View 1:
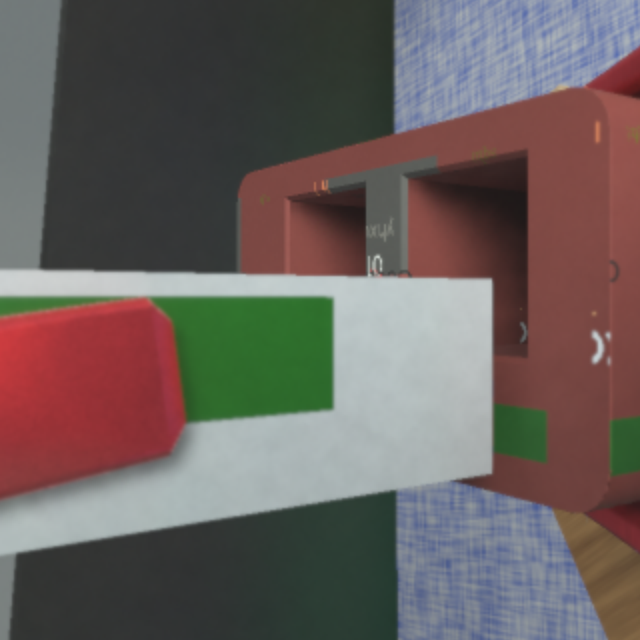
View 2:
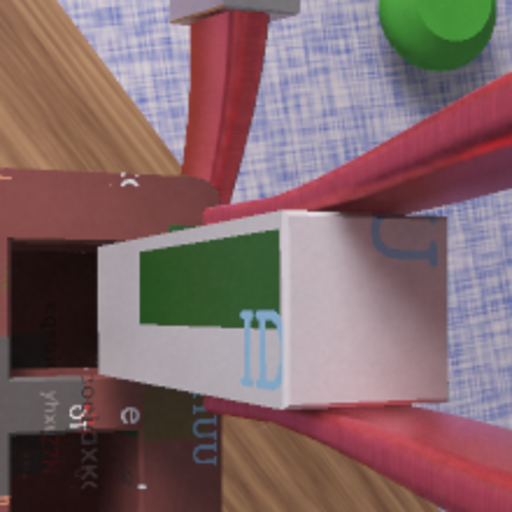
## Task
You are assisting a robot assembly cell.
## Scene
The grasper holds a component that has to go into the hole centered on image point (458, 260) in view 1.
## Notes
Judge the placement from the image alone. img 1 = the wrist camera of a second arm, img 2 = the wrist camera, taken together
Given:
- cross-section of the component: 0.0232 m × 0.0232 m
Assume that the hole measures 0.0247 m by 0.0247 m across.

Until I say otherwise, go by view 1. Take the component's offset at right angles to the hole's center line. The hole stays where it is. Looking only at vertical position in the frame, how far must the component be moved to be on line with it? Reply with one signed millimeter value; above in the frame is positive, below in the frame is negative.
+14.4 mm
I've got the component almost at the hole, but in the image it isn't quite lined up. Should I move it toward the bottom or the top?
top
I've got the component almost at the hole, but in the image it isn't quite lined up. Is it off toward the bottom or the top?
bottom
